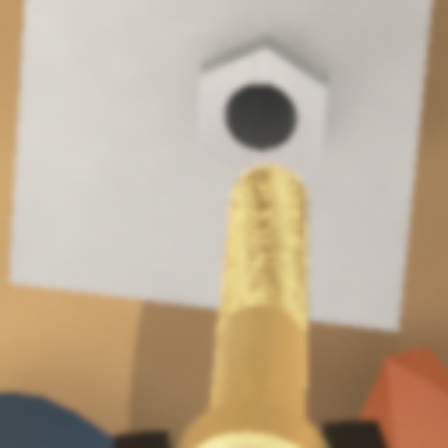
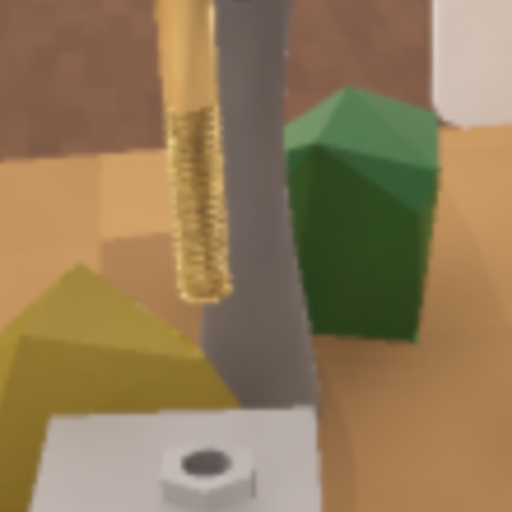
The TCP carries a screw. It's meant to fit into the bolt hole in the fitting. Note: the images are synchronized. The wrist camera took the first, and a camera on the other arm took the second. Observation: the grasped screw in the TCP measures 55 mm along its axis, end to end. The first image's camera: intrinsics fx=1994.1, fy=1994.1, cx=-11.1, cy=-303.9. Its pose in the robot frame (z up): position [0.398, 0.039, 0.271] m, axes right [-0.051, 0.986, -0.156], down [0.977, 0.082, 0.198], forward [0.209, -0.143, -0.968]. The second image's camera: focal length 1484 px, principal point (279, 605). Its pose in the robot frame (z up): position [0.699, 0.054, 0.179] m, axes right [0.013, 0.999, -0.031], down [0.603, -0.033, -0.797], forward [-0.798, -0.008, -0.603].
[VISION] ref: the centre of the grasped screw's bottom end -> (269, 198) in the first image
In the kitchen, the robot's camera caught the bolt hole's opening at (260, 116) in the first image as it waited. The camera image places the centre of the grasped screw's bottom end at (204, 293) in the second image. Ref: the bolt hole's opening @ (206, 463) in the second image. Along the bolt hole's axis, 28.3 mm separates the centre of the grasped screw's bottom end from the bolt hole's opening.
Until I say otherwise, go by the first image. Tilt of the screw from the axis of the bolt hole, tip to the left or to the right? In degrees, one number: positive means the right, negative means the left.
+0.2
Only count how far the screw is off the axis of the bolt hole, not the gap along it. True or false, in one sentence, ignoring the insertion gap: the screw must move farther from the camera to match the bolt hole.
True, it must move farther from the camera.
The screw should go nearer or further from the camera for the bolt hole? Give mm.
Further, 3.4 mm.
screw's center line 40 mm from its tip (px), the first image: (258, 409)
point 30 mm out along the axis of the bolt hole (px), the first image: (253, 235)
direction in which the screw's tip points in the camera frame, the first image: [0.16, -0.19, 0.97]
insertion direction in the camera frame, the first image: [0.16, -0.20, 0.97]
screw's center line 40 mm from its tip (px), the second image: (185, 23)
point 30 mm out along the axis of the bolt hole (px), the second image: (194, 293)
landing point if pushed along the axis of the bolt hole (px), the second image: (215, 452)
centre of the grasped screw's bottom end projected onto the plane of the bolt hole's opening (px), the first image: (274, 89)
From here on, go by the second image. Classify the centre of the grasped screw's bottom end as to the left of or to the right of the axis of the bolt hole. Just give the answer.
right
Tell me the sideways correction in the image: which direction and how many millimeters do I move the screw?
Left, 1.6 mm
